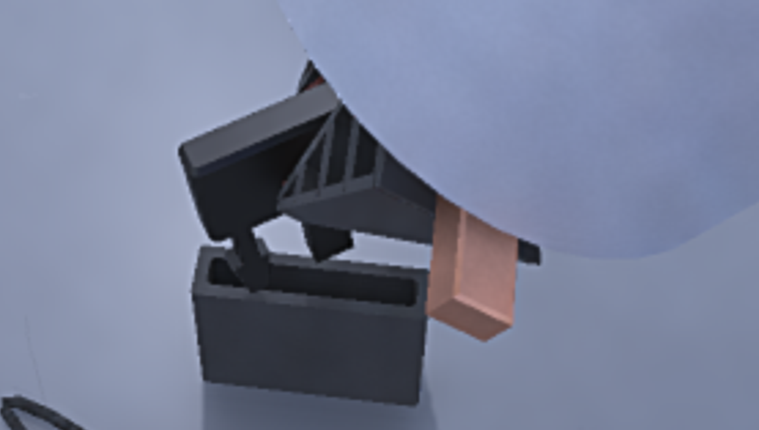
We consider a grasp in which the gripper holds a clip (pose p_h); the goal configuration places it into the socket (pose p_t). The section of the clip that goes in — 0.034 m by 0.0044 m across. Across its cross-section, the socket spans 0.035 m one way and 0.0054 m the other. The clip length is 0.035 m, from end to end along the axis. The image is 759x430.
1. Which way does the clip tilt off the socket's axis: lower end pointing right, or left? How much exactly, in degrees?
right, 8°
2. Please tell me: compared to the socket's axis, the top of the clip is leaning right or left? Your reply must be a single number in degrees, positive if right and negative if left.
-8
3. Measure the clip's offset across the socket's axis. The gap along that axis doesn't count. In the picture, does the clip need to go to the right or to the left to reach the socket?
It needs to go to the left.
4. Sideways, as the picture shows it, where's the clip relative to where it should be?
Too far right
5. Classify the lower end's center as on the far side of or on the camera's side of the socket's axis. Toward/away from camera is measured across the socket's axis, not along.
far side
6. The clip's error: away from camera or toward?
Away from the camera.
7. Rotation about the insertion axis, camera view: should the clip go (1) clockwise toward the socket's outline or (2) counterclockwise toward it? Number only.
1
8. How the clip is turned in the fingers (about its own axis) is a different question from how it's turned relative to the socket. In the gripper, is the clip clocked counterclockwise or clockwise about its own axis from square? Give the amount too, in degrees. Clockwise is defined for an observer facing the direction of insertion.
counterclockwise, 31°
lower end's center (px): [330, 247]
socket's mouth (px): [311, 281]
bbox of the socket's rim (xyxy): [205, 256, 418, 307]
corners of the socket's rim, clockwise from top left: [210, 256], [418, 279], [415, 307], [205, 283]
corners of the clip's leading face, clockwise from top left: [240, 275], [408, 202], [420, 220], [250, 294]
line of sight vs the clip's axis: 36°
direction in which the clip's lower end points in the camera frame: [0.17, 0.60, 0.78]
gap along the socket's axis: 4.8 mm
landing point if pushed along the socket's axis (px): [330, 263]
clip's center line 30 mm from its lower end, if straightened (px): [332, 136]
